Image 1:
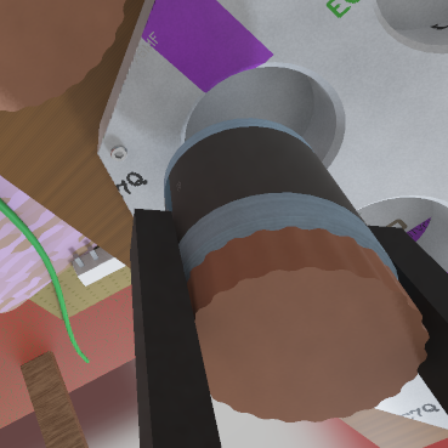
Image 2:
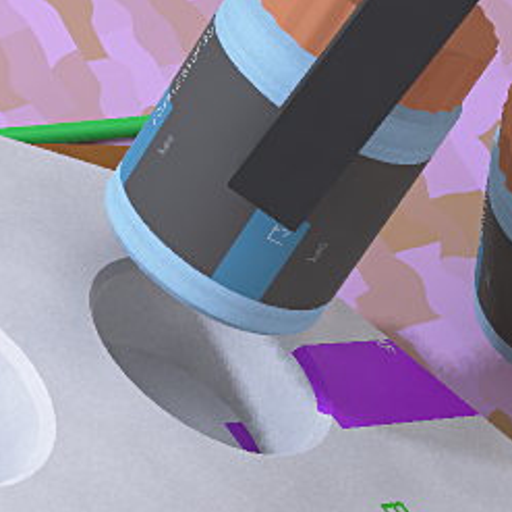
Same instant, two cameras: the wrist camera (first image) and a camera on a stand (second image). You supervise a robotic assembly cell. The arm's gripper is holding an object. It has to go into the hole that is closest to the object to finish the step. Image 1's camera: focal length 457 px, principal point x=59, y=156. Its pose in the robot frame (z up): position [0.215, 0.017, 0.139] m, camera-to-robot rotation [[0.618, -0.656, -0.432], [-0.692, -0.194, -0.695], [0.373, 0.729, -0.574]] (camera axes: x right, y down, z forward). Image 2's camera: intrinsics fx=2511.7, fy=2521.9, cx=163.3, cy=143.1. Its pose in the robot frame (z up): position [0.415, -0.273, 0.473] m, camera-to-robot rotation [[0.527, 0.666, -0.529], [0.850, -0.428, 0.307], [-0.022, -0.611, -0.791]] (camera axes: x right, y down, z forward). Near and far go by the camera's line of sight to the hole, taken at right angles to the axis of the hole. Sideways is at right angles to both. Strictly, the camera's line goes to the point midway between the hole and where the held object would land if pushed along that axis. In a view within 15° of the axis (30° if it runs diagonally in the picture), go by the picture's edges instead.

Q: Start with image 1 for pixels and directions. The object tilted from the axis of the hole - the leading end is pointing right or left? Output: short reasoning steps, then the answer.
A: Leading end at x=237, y=182
50 mm back along its center line: x=277, y=294
If it were straight, that would be at x=287, y=295
The difference has a component of 8.6 px left
At about 4.55 px/mm, that's 8.6 / 4.55 = 1.9 mm
Its tail end leans asin(1.9 / 50) = 2° that way, so its leading end points right
So: right
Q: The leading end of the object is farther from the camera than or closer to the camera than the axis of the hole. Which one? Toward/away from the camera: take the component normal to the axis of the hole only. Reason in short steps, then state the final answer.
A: Image 1: leading end at x=237, y=182, hole at x=259, y=138
Image 2: leading end at x=208, y=256, hole at x=212, y=352
Let g be the gap along the axis, d the offset away from image 1's camera, and s the offset to the right in image 1
s ≈ -12.5 mm
In image 1 it looks 9.0 mm out along the axis: 0.51 g + 0.86 d + 0.06 s = 9.0
In image 2 it looks 14.5 mm out along the axis: 0.86 g - 0.32 d - 0.39 s = 14.5
Solving: g = 12.6 mm, d = 3.9 mm
So: farther
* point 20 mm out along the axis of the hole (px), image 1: x=278, y=168
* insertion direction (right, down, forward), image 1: [0.11, -0.47, 0.87]
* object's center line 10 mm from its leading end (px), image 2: x=235, y=217
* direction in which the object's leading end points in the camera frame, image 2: [-0.49, 0.76, 0.42]
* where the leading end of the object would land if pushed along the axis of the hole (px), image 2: x=176, y=304
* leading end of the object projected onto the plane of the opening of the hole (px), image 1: x=229, y=163
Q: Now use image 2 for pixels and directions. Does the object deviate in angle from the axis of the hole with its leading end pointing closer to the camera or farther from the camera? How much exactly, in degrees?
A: closer, 3 degrees
